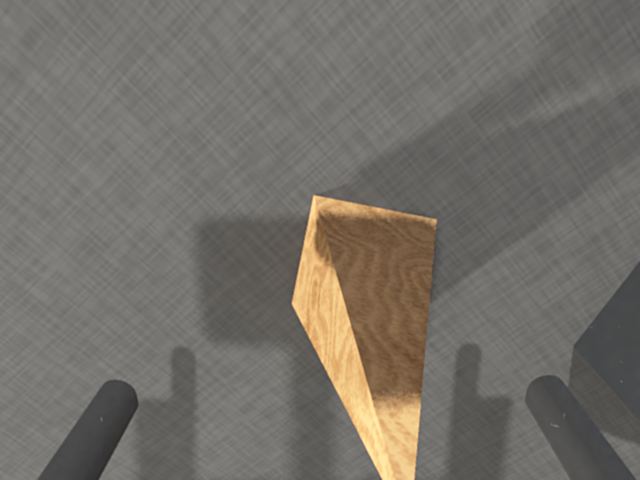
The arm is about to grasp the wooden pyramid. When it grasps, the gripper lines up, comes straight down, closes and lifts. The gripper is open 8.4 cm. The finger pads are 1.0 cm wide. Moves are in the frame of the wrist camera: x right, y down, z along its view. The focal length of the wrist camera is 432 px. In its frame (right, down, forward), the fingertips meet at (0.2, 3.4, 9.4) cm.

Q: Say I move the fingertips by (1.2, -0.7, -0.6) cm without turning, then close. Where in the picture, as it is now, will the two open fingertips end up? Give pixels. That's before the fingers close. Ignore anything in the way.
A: (184, 373) and (598, 368)

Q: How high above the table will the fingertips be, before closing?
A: 4.9 cm

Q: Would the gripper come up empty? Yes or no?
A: No

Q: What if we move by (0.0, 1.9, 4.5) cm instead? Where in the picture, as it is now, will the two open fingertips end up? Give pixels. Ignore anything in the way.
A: (196, 404) and (458, 402)
